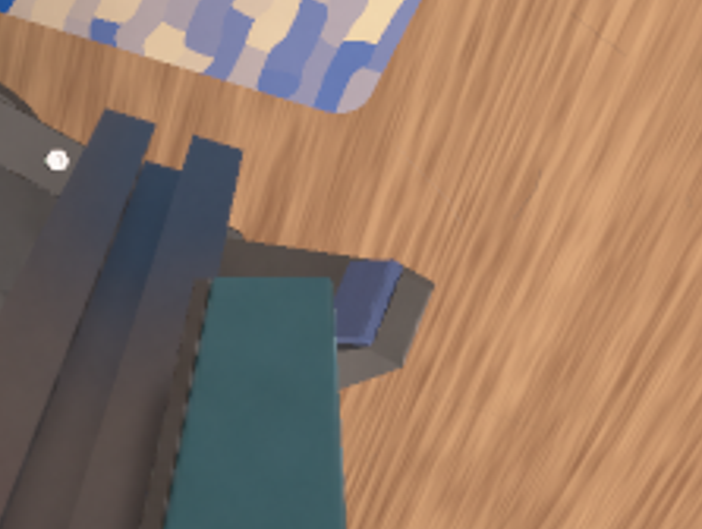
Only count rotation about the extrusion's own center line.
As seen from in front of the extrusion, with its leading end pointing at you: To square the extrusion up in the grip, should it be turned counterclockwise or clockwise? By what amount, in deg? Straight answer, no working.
clockwise, 18°
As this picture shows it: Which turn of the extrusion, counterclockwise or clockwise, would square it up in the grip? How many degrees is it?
counterclockwise, 18°
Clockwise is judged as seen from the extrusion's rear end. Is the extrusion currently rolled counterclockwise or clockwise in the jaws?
clockwise
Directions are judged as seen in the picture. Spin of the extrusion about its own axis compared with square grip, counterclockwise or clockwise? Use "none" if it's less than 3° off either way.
clockwise
